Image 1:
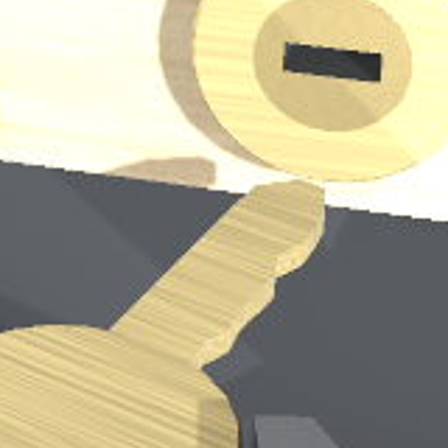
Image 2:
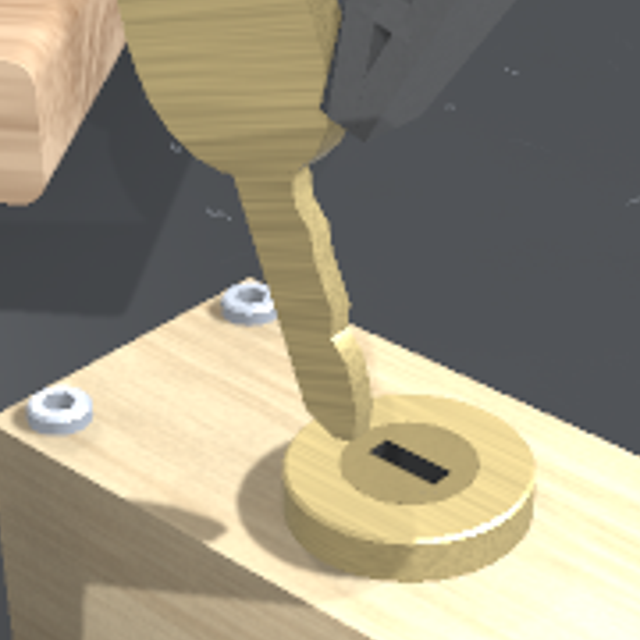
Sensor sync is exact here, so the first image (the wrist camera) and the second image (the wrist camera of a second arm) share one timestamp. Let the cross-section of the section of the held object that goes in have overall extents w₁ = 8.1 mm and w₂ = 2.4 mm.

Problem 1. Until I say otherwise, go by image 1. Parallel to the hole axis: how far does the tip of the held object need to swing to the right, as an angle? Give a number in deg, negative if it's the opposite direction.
-19

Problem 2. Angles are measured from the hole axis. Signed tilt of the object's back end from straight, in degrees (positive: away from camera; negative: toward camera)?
+5°

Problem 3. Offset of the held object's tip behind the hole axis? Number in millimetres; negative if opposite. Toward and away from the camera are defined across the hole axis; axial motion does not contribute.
+9

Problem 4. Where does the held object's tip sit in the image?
(311, 194)

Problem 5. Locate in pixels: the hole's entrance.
(332, 62)

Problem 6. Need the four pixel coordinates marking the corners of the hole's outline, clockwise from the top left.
(284, 41), (383, 53), (379, 83), (282, 71)

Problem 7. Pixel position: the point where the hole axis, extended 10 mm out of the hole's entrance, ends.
(315, 119)

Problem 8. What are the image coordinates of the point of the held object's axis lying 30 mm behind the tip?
(129, 383)

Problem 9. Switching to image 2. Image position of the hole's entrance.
(409, 462)

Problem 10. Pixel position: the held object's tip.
(352, 434)

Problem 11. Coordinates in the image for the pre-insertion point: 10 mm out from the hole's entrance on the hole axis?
(411, 379)

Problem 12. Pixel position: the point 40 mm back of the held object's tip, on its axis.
(230, 31)

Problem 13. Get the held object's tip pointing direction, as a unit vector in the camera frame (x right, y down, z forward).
[0.24, 0.91, 0.35]

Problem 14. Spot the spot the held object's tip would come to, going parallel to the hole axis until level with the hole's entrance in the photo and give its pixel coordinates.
(351, 502)

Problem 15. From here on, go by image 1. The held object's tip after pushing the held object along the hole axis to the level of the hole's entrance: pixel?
(324, 146)
